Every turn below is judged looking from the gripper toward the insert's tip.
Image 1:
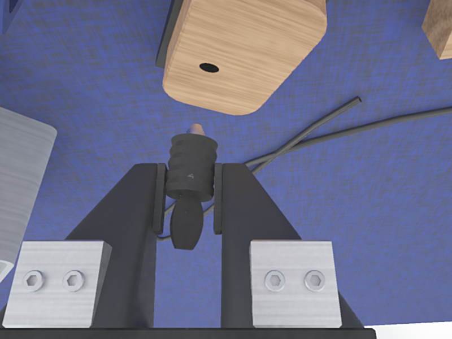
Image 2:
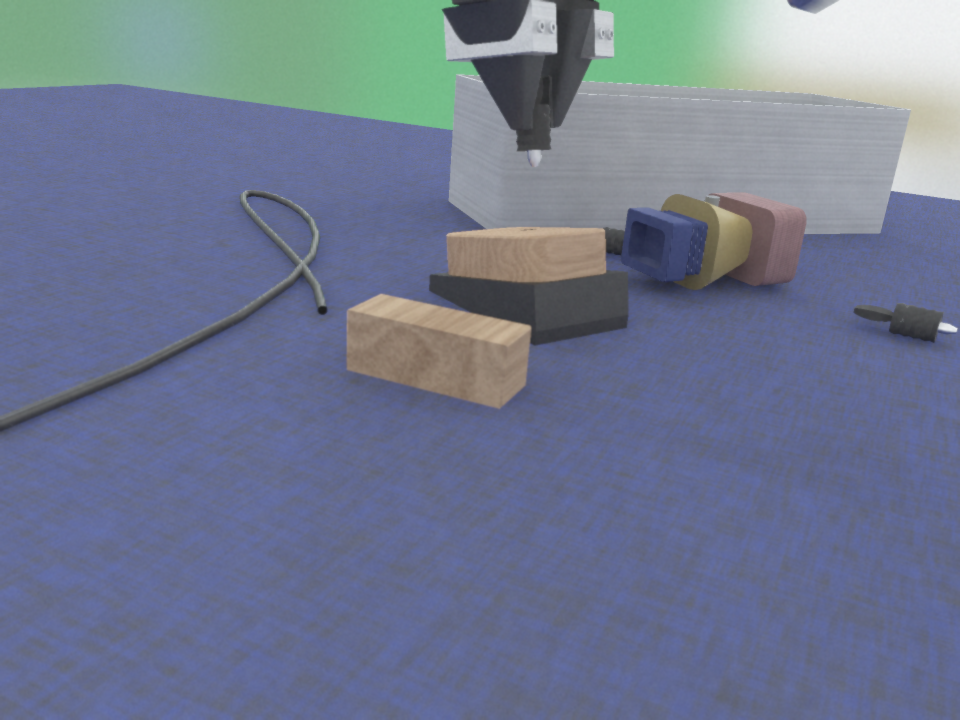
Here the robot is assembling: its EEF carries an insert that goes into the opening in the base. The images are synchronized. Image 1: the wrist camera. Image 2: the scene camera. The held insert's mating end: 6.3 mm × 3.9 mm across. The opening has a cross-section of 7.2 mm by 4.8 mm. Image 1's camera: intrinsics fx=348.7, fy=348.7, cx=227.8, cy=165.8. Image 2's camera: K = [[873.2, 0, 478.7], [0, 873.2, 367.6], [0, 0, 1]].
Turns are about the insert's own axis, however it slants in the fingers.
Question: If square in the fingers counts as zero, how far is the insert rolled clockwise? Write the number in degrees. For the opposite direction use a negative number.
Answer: 20

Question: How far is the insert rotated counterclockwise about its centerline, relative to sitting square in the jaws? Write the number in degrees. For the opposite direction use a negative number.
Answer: -20
